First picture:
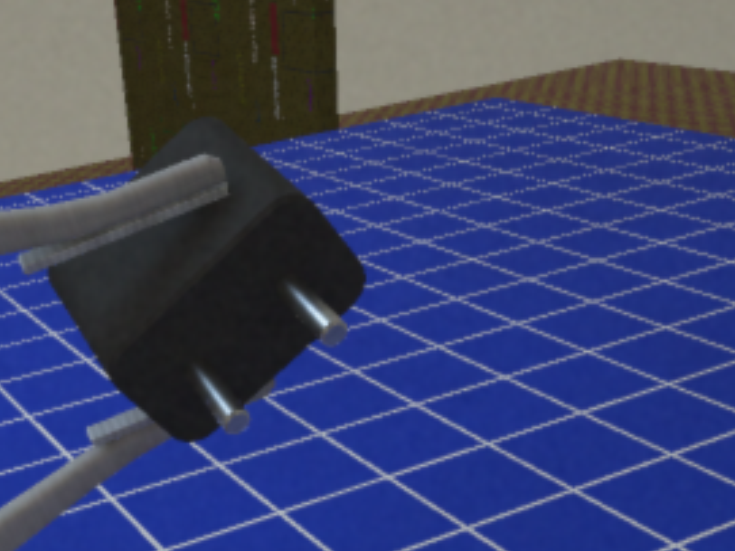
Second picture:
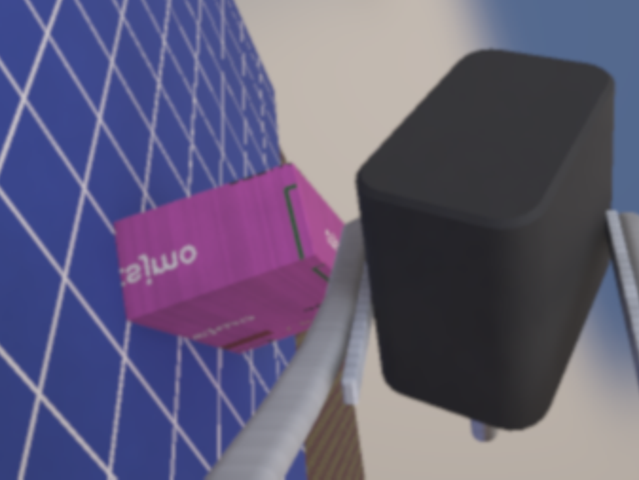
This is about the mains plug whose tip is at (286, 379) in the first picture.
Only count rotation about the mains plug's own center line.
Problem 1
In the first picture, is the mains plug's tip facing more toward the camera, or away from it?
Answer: toward
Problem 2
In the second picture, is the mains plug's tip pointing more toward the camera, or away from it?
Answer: away
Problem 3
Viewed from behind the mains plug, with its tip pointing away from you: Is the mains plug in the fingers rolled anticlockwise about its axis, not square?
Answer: no
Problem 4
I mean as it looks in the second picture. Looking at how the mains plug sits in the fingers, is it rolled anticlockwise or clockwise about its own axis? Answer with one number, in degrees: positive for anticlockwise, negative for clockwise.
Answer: -23.3
